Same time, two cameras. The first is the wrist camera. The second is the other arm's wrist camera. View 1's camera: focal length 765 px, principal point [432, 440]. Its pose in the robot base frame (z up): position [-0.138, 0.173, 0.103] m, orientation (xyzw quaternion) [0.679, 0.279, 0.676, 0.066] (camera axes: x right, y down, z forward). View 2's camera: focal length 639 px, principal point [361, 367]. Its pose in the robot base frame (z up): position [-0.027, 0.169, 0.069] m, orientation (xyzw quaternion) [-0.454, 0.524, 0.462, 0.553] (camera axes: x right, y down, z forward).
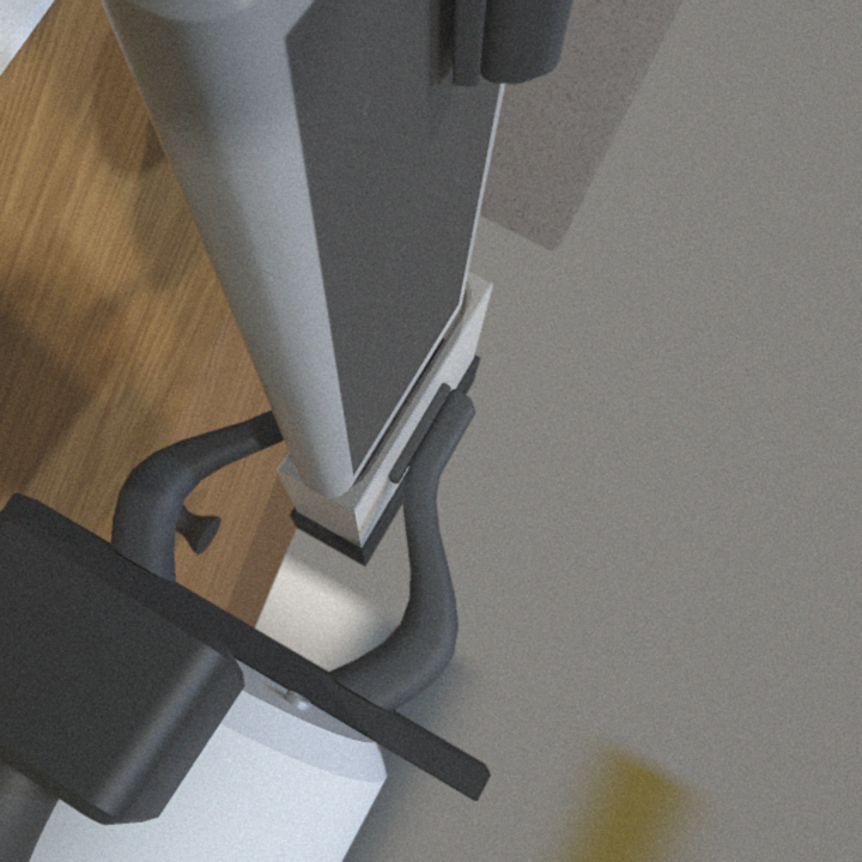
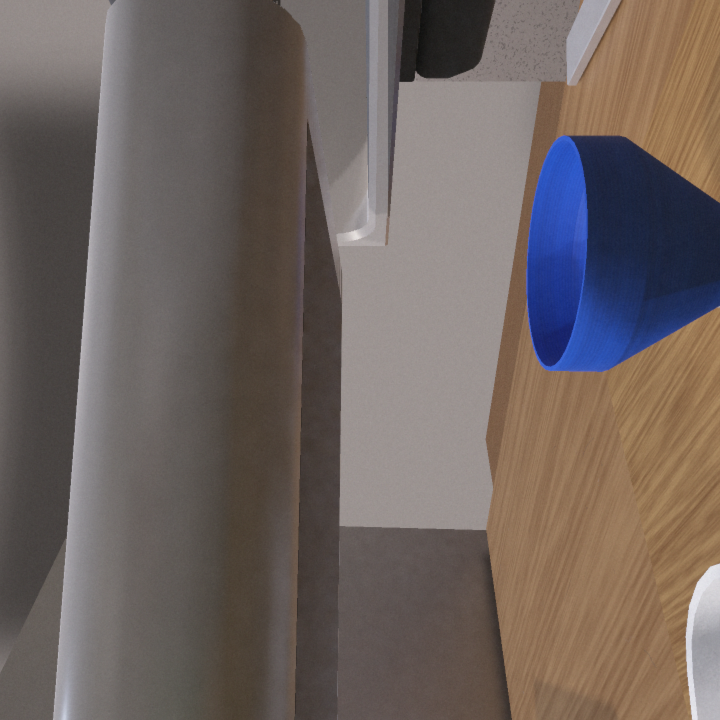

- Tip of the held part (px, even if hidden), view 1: [383, 383]
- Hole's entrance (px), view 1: [389, 370]
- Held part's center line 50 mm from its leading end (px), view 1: [382, 235]
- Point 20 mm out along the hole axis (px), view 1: [389, 325]
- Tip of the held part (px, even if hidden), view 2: [270, 187]
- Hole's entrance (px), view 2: [301, 144]
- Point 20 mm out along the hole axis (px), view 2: [296, 355]
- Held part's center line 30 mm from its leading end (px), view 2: [259, 557]
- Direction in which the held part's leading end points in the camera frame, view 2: [0.01, -0.99, 0.15]
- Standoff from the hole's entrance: 6.7 mm
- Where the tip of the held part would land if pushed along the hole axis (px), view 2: [272, 114]
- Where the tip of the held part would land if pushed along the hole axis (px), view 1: [384, 396]
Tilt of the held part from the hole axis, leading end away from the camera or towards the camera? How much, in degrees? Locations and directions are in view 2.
0 deg
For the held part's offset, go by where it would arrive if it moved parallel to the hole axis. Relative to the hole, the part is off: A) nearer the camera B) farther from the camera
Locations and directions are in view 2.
A
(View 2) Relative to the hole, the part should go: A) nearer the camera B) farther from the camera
B
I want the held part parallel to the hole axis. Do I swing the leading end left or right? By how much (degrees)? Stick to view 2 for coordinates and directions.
0 deg
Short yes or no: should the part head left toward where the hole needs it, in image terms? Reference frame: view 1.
No
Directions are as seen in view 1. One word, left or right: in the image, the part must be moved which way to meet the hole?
right
